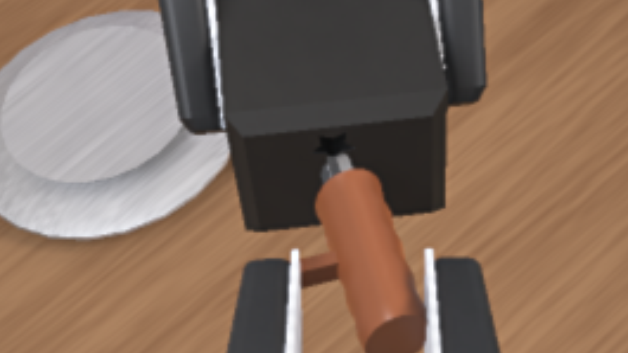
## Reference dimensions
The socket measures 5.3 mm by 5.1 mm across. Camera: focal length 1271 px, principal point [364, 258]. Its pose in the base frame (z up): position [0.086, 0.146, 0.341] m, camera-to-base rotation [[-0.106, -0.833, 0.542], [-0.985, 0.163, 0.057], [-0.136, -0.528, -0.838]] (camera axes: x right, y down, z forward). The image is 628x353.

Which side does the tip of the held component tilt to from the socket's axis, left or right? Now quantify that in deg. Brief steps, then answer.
Tip at [335, 161]
20 mm back along its center line: [381, 293]
If it were straight, that would be at [352, 294]
The difference has a component of 29.0 px right
At about 8.58 px/mm, that's 29.0 / 8.58 = 3.4 mm
Its back end leans asin(3.4 / 20) = 10° that way, so its tip points left
Answer: 10° left
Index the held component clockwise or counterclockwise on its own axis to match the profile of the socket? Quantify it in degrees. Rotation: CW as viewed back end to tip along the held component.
2° counterclockwise
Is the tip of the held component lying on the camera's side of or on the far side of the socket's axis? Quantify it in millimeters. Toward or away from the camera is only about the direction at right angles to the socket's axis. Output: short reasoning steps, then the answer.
Tip at [335, 161], socket at [333, 146]
Gap along the axis ≈ 2.7 mm
Pushed straight in, it lands at [333, 145]
Its miss has a component of 1.2 px towards the camera
Scale that way ≈ 5.07 px/mm
Offset = 1.2 / 5.07 = 0.2 mm
Answer: 0.2 mm to the camera's side
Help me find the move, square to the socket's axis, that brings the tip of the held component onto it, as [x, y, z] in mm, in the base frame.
[0.0, 0.1, -0.2]
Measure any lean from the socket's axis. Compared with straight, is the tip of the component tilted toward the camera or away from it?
The tip is tilted 3° toward the camera.
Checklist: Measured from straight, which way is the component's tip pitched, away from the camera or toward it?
The tip is pitched 3° toward the camera.
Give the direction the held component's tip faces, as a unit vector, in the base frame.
[0.98, 0.17, 0.04]
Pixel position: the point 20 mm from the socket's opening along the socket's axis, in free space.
[349, 277]
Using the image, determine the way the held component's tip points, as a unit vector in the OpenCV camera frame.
[-0.28, -0.81, 0.51]
